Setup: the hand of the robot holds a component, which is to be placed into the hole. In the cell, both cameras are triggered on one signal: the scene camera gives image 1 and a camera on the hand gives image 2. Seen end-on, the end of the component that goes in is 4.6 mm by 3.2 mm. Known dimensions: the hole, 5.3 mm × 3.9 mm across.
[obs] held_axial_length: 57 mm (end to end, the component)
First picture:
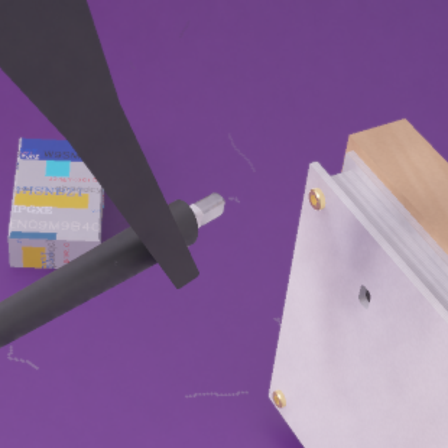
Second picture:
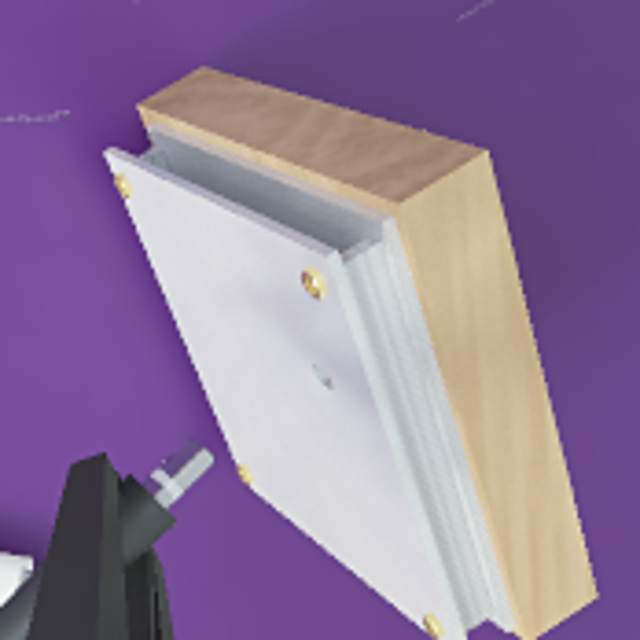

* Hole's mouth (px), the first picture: [364, 297]
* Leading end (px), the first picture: [219, 202]
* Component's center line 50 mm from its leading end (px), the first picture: [12, 318]
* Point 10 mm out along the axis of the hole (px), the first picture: [325, 311]
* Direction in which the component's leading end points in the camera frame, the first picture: [0.72, -0.47, 0.52]
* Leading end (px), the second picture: [203, 448]
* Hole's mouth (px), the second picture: [322, 377]
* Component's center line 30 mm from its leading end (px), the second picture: [43, 604]
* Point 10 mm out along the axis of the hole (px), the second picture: [270, 409]
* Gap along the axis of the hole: 29.0 mm
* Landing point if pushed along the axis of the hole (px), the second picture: [379, 338]
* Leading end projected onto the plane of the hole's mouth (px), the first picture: [342, 165]

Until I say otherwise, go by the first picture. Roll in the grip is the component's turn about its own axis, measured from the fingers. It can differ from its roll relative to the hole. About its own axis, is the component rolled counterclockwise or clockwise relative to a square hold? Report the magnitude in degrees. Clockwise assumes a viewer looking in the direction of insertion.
Can't tell exactly from this view: probably between 23° clockwise and 6° counterclockwise. A closer look or another angle would help.

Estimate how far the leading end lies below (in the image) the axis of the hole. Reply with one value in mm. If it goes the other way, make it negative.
-27.7

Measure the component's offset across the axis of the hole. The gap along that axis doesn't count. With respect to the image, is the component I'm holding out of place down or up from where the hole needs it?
up

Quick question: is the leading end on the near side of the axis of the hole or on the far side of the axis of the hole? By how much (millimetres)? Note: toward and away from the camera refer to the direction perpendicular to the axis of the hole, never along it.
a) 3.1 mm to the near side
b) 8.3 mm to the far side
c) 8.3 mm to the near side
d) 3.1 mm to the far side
c

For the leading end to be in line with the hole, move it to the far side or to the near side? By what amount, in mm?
Far side, 8.3 mm

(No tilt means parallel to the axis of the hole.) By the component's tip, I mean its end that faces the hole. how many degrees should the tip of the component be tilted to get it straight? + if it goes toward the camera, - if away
+10°

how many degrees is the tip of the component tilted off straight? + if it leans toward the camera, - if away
-10°

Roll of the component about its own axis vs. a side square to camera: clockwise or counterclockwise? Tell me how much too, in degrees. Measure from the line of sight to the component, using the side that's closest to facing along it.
Can't tell exactly from this view: somewhere between 18° counterclockwise and 47° counterclockwise. A closer look or another angle would help.

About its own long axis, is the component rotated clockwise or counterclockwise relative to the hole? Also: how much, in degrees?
Unclear from this view: probably between 10° clockwise and 19° counterclockwise. I'd look again from closer, or from another side.

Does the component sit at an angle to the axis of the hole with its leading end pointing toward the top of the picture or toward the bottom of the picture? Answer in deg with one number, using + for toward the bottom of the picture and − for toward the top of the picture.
-11

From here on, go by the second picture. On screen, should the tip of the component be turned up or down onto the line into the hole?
down

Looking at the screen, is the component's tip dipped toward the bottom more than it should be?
No
